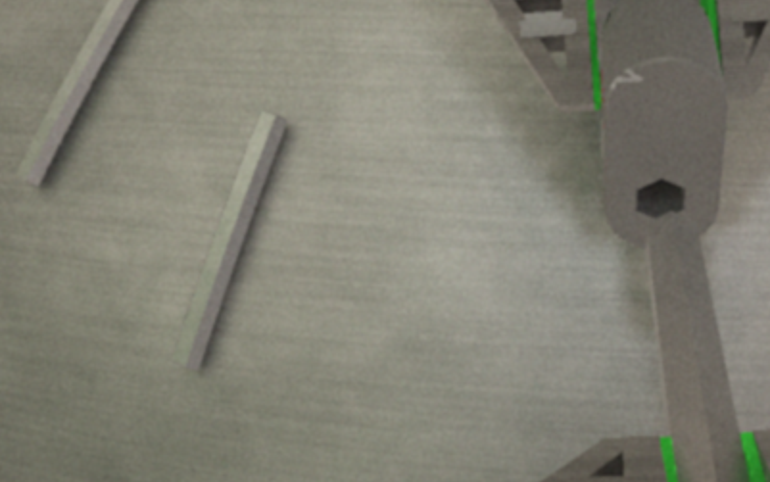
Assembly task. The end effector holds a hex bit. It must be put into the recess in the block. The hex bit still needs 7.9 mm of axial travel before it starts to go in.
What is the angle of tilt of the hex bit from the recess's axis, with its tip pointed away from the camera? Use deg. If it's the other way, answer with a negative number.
13
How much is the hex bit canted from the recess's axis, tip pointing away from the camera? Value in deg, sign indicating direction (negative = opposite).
13
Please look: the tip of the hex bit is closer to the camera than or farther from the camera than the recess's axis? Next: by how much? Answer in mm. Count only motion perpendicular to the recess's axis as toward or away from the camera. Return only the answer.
Closer, 2 mm
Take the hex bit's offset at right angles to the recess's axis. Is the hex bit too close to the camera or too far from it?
Too close
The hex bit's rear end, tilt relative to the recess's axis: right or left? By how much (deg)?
Right, 1°
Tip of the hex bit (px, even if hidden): (670, 234)
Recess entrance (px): (660, 199)
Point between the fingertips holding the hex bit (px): (704, 468)
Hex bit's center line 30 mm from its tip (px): (696, 399)
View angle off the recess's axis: 42°
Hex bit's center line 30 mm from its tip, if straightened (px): (693, 447)
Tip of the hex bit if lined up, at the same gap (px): (665, 244)
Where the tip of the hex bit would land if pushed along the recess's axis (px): (665, 190)
